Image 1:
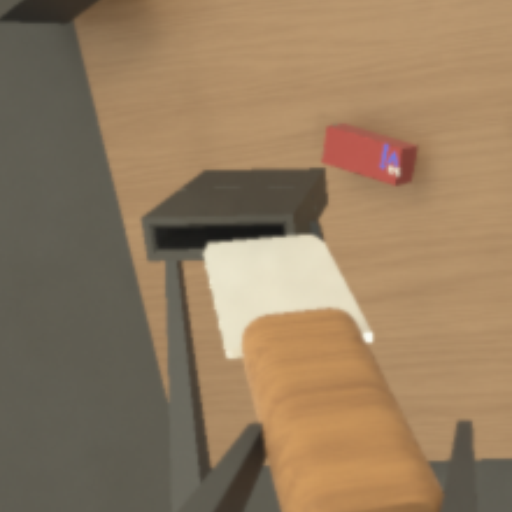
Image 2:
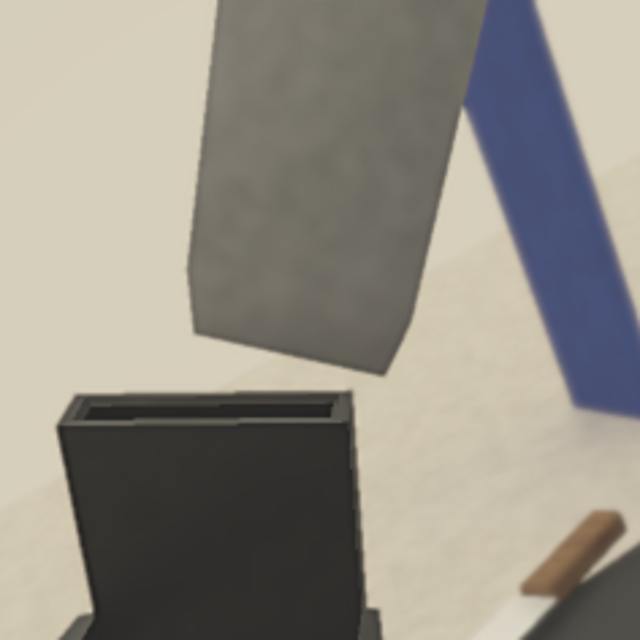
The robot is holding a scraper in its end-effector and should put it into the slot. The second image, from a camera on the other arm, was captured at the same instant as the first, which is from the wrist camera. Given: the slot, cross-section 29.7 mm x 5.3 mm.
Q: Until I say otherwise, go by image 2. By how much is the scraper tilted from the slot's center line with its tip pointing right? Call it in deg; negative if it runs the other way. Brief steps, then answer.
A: Tip at (290, 355)
30 mm back along its center line: (335, 101)
If it were straight, that would be at (266, 85)
The difference has a component of 65.3 px right
At about 9.48 px/mm, that's 65.3 / 9.48 = 6.9 mm
Its back end leans asin(6.9 / 30) = 13° that way, so its tip points left
Answer: -13
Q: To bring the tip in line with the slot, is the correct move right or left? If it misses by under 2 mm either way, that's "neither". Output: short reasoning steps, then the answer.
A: Tip at (290, 355), slot at (208, 407)
Gap along the axis ≈ 6.4 mm
Pushed straight in, it lands at (295, 404)
Its miss has a component of 86.6 px right
Scale that way ≈ 8.33 px/mm
Offset = 86.6 / 8.33 = 10.4 mm
Answer: left
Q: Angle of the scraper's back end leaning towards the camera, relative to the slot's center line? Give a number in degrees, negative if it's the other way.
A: +8
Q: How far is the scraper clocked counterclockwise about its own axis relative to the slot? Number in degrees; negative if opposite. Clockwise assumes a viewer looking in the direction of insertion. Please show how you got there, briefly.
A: Across its tip, its midline runs from (194, 333) to (384, 376)
Matched to the slot, that would run from (194, 333) to (384, 376)
So it's rolled about 0°
Answer: 0
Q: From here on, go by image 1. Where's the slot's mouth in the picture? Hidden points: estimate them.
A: (220, 238)
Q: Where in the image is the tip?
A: (261, 240)
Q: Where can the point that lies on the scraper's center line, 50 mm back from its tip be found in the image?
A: (290, 319)
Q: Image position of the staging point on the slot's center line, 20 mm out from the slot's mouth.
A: (202, 257)
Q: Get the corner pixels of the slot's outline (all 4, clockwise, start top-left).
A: (153, 228), (283, 225), (286, 247), (156, 251)
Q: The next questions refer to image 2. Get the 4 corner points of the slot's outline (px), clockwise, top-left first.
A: (90, 400), (333, 397), (329, 414), (80, 417)
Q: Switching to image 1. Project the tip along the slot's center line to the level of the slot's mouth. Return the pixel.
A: (265, 235)
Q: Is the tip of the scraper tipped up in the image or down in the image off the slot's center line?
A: up
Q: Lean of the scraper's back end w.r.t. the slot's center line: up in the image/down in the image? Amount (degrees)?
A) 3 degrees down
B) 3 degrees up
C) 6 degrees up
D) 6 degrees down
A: D
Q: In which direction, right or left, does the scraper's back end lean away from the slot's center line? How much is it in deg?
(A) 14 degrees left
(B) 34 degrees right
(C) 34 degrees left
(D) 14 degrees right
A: D
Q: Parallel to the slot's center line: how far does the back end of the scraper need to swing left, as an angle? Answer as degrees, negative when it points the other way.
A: +14
